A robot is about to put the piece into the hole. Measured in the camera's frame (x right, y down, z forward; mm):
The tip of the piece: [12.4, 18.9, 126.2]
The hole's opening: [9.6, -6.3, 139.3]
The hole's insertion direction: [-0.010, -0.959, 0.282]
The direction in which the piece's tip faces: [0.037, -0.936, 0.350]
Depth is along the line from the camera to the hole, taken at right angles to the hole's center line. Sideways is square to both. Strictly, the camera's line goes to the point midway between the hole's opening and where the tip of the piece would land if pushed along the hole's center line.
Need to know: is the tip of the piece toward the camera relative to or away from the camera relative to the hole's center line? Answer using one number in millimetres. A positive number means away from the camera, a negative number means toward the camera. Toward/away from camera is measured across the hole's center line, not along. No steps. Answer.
-5.3
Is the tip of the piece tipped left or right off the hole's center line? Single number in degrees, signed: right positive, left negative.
2
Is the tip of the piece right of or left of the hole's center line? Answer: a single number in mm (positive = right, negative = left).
3.0
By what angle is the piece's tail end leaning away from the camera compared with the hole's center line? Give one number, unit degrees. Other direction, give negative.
-4
